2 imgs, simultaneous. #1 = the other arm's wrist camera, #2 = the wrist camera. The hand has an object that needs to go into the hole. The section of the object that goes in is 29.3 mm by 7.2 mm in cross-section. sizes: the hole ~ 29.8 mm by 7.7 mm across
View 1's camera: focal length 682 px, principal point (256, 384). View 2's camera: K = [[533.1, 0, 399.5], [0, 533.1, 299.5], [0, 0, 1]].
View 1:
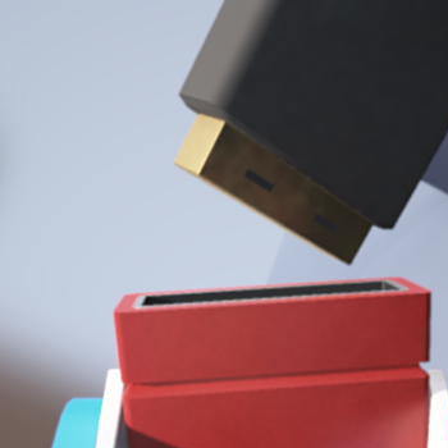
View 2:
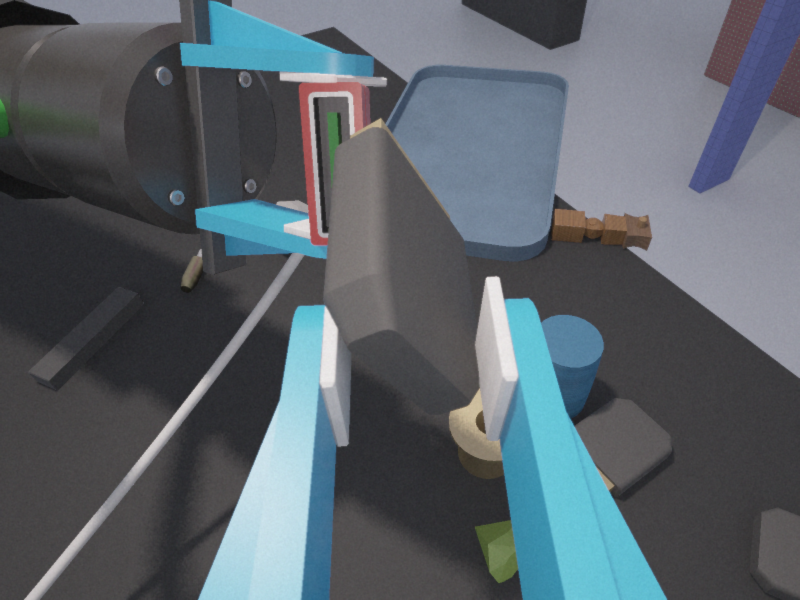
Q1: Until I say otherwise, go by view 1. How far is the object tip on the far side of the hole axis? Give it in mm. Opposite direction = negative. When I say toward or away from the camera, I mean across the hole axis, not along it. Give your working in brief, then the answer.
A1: Tip at (267, 219), hole at (269, 293)
Gap along the axis ≈ 7.8 mm
Pushed straight in, it lands at (270, 275)
Its miss has a component of 17.4 px farther from the camera
Scale that way ≈ 1.11 px/mm
Offset = 17.4 / 1.11 = 15.7 mm
=> 15.7
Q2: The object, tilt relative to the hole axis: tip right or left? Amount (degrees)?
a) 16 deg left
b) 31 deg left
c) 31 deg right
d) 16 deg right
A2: b
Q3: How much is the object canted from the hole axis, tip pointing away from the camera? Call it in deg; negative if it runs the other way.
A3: -6
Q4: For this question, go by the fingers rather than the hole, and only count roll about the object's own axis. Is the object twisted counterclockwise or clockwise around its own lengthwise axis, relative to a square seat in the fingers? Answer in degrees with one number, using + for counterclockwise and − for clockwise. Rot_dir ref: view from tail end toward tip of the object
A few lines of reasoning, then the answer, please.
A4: Across its tip, its midline runs from (184, 169) to (336, 259)
Square in the fingers, that would run from (172, 165) to (357, 269)
So it's rolled about 30° counterclockwise
=> 30
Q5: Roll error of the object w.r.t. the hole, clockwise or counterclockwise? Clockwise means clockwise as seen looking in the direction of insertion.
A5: counterclockwise
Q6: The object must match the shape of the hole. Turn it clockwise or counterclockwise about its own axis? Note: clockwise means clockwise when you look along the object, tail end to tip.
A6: clockwise
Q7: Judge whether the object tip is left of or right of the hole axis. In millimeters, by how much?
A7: 0.3 mm right
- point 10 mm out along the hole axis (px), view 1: (265, 206)
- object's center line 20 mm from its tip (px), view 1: (340, 82)
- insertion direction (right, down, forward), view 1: [0.05, 0.96, 0.28]
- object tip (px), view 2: (403, 178)
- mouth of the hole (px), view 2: (334, 167)
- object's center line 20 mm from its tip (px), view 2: (407, 246)
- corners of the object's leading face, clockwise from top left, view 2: (349, 134), (381, 117), (450, 215), (422, 227)
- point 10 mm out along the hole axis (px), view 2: (328, 172)
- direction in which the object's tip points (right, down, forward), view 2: [-0.03, -0.78, 0.63]
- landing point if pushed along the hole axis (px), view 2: (404, 174)
